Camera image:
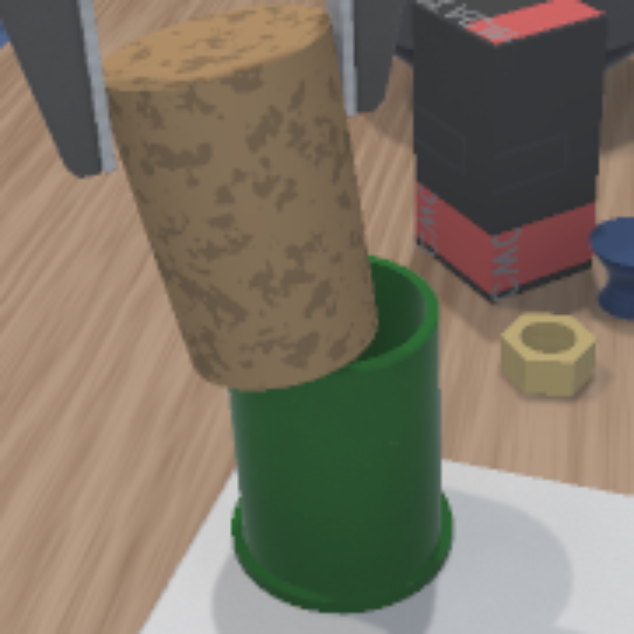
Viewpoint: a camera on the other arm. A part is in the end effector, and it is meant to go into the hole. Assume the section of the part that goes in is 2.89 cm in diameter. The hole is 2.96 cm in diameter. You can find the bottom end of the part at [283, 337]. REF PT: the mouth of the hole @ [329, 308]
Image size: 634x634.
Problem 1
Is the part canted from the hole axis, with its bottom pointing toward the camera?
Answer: Yes
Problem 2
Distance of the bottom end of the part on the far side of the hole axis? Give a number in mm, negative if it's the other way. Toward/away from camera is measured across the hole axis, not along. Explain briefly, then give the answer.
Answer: Bottom at [283, 337], hole at [329, 308]
Gap along the axis ≈ 9.4 mm
Pushed straight in, it lands at [287, 391]
Its miss has a component of 80.1 px toward the camera
Scale that way ≈ 3.96 px/mm
Offset = 80.1 / 3.96 = 20.2 mm
Final answer: -20.2
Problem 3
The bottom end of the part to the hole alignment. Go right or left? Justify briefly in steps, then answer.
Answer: Bottom at [283, 337], hole at [329, 308]
Gap along the axis ≈ 9.4 mm
Pushed straight in, it lands at [287, 391]
Its miss has a component of 47.2 px left
Scale that way ≈ 6.74 px/mm
Offset = 47.2 / 6.74 = 7.0 mm
Final answer: Right
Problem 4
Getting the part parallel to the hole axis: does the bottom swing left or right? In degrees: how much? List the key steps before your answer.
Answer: Bottom at [283, 337]
30 mm back along its center line: [234, 139]
If it were straight, that would be at [268, 144]
The difference has a component of 34.2 px left
At about 7.79 px/mm, that's 34.2 / 7.79 = 4.4 mm
Its back end leans asin(4.4 / 30) = 8° that way, so its bottom points right
Final answer: Left, 8°
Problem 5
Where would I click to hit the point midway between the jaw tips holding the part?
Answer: [227, 137]
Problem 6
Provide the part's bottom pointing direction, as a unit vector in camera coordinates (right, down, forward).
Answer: [0.23, 0.89, 0.39]
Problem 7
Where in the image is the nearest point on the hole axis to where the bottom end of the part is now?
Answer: [326, 257]
